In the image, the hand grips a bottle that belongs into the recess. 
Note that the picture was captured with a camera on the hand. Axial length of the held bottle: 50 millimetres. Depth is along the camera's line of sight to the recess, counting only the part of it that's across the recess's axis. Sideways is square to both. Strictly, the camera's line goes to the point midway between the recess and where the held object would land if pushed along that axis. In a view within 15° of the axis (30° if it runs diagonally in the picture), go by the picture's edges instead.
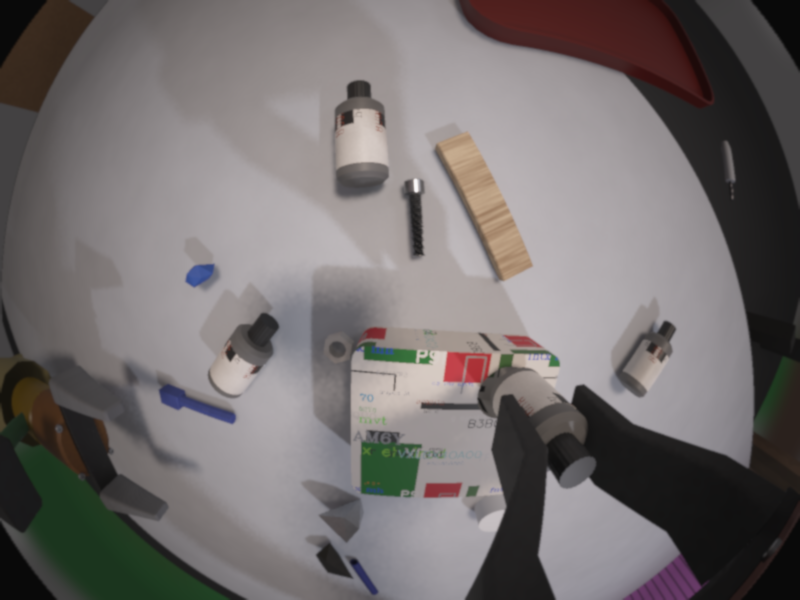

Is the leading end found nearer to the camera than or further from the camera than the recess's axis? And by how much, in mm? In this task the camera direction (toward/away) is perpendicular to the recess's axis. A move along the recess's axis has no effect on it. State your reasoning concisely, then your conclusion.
Leading end at (515, 391), recess at (505, 393)
Gap along the axis ≈ 6.2 mm
Pushed straight in, it lands at (510, 384)
Its miss has a component of 4.5 px nearer to the camera
Scale that way ≈ 1.89 px/mm
Offset = 4.5 / 1.89 = 2.4 mm
=> 2.4 mm nearer
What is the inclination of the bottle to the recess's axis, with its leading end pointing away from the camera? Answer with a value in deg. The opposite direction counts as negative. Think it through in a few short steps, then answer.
Leading end at (515, 391)
30 mm back along its center line: (548, 433)
If it were straight, that would be at (548, 433)
The difference has a component of 0.0 px nearer to the camera
At about 2.05 px/mm, that's 0.0 / 2.05 = 0.0 mm
Its tail end leans asin(0.0 / 30) = 0° that way
=> 0
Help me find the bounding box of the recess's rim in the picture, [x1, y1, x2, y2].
[477, 366, 532, 418]
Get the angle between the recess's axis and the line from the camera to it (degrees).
35
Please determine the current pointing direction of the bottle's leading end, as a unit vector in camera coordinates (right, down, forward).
[0.01, -0.15, 0.99]
